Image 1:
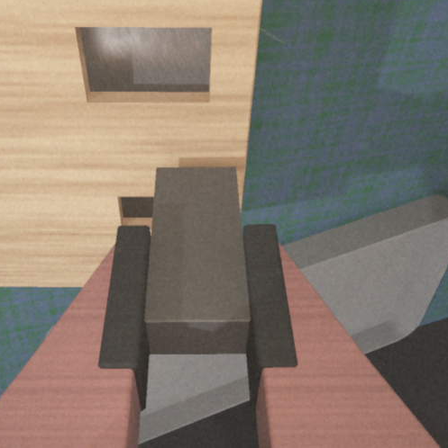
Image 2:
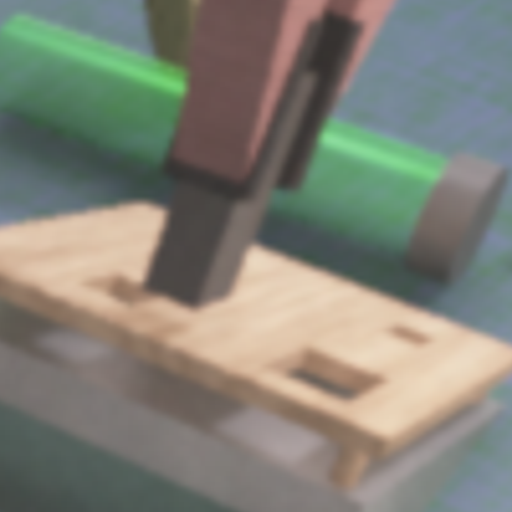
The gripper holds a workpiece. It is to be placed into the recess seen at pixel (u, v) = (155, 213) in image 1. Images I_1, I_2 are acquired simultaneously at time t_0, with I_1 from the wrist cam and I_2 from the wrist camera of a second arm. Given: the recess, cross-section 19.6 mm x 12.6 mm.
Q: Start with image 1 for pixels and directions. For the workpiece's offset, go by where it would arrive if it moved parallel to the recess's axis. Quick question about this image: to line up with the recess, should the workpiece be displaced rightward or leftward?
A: It should be displaced leftward.

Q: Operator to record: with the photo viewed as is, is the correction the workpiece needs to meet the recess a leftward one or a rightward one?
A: Leftward

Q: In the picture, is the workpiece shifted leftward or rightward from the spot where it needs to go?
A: It's shifted rightward.

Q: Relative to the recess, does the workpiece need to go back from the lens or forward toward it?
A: Back from the lens, 16.6 mm.

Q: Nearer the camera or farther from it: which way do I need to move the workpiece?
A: Farther from it.

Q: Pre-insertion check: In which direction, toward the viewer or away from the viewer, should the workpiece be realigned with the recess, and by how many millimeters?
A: Away from the viewer, 16.6 mm
